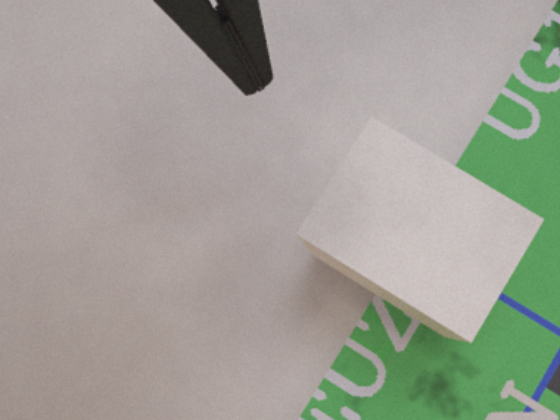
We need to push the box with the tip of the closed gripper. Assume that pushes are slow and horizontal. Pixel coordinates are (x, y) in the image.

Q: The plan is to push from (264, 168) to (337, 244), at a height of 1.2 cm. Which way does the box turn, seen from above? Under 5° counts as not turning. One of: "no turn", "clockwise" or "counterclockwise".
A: counterclockwise
